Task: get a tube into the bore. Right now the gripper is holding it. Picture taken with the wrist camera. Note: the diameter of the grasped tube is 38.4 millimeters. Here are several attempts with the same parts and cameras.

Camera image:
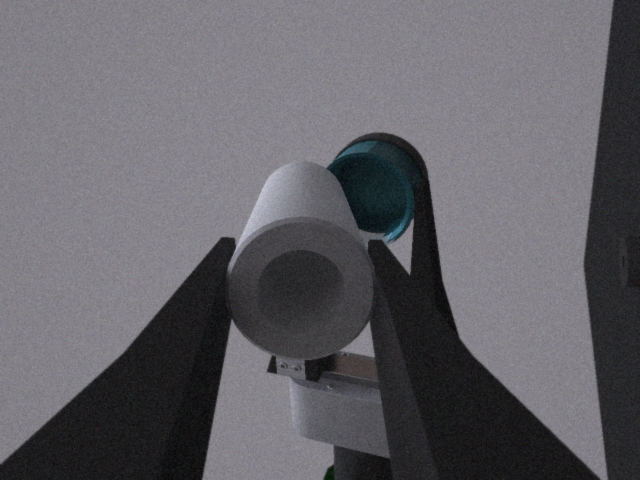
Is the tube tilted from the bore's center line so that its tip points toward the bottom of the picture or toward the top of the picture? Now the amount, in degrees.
Down, 9°

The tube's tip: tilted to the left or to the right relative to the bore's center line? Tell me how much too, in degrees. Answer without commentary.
Left, 20°

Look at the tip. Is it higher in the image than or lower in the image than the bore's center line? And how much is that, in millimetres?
Higher, 1.2 mm
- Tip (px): [302, 203]
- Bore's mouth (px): [363, 202]
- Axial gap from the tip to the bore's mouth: 13.6 mm

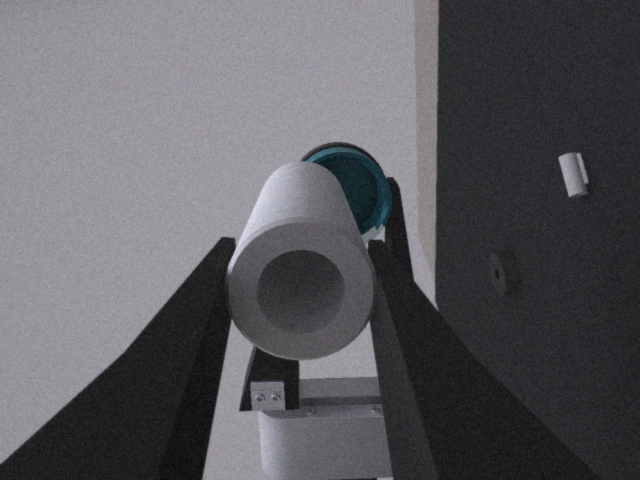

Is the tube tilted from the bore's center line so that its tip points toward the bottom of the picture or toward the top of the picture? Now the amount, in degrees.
0°

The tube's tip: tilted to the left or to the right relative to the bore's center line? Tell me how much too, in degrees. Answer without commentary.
0°

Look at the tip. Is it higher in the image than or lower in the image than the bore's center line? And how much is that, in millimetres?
Higher, 0.9 mm
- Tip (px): [302, 203]
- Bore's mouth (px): [342, 202]

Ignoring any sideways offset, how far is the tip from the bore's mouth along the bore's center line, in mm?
Can't tell exactly from nearly end-on: probably 0 to 14 mm. A look from the side would settle it.

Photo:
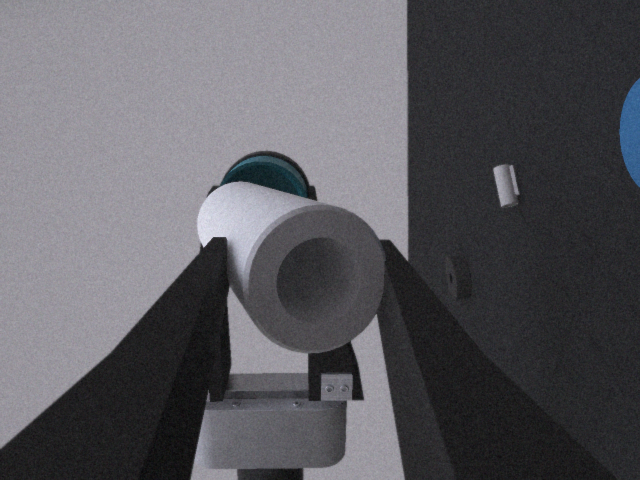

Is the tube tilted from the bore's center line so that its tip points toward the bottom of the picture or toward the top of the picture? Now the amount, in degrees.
Down, 6°

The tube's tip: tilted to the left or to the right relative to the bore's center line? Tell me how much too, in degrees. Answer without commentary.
Left, 17°

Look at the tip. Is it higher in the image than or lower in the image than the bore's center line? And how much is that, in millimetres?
Lower, 1.4 mm
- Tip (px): [240, 224]
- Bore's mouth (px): [261, 208]

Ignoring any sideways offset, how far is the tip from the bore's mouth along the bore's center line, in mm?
Can't tell exactly from nearly end-on: probably 8 to 36 mm. A look from the side would settle it.

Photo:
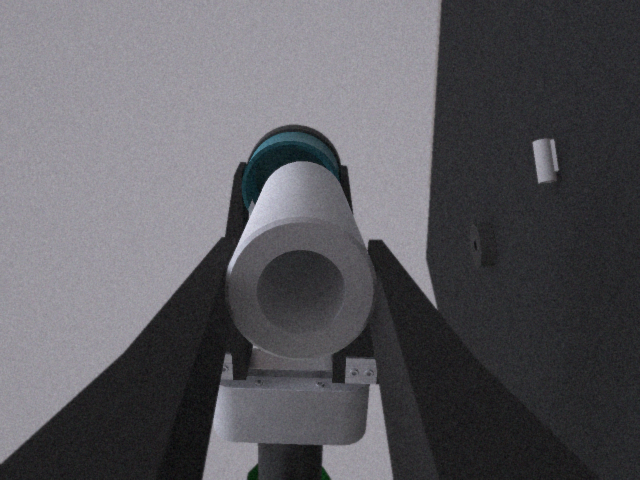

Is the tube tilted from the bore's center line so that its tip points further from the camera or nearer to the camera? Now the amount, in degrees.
Further, 7°

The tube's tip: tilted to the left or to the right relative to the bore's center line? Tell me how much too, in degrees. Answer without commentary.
Left, 1°

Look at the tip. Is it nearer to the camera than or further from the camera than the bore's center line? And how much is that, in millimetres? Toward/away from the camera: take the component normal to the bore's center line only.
Further, 1.6 mm
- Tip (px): [302, 203]
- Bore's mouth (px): [291, 190]
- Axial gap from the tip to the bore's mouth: 12.8 mm

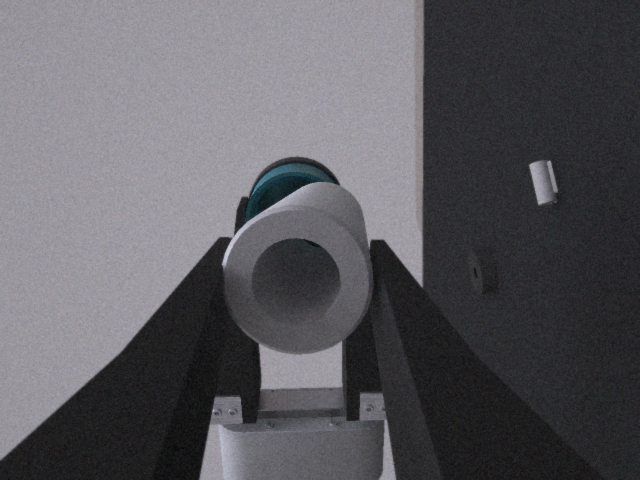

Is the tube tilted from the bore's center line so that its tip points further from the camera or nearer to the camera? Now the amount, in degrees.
Further, 8°

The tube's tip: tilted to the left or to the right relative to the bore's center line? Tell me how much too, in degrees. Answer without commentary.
Right, 5°
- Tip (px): [322, 224]
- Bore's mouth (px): [295, 222]
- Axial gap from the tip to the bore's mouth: 4.2 mm

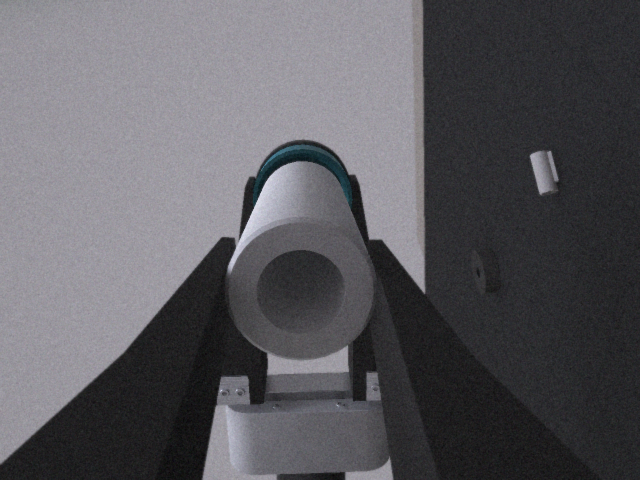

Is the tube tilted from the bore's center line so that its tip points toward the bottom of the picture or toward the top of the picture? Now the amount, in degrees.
0°

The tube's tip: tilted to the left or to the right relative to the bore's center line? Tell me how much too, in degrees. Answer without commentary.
0°

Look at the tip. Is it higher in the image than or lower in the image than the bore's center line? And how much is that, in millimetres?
0.0 mm
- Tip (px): [302, 203]
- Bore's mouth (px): [302, 199]

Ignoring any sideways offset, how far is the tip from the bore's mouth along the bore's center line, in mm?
Can't tell exactly from nearly end-on: probably 0 to 18 mm. A look from the side would settle it.

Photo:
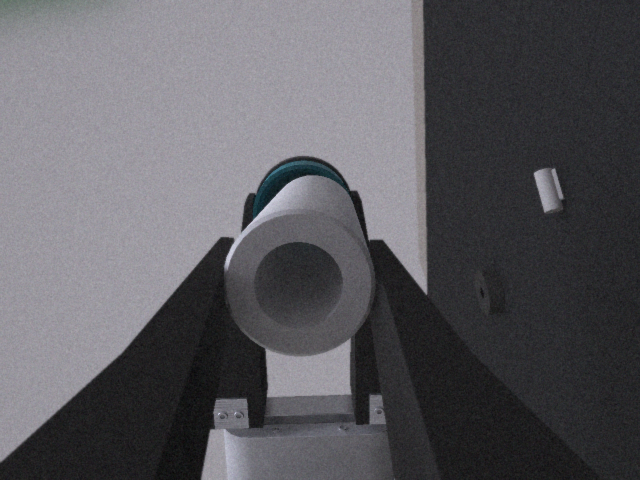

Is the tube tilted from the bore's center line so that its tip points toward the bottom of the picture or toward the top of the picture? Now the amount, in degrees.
Down, 2°

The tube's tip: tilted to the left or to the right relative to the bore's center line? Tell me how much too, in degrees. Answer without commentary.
Right, 3°

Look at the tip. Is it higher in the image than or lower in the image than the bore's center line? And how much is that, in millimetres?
Lower, 0.3 mm
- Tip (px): [313, 217]
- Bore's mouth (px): [303, 215]

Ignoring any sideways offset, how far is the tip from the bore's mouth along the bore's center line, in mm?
Can't tell exactly from nearly end-on: probably 0 to 11 mm. A look from the side would settle it.

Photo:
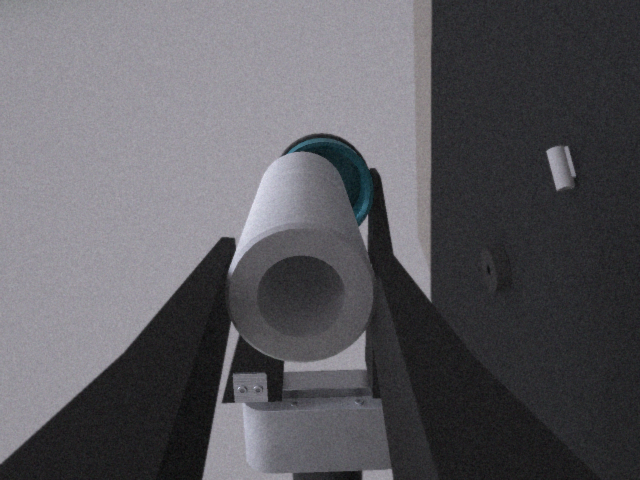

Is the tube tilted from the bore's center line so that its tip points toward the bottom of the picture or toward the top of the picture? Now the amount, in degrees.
Up, 3°

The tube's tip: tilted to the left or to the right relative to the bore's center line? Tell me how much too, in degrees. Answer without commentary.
0°

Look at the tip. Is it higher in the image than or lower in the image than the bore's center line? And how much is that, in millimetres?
Higher, 0.8 mm
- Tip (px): [302, 194]
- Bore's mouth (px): [323, 192]

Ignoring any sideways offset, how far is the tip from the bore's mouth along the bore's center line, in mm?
Can't tell exactly from nearly end-on: probably 0 to 15 mm. A look from the side would settle it.
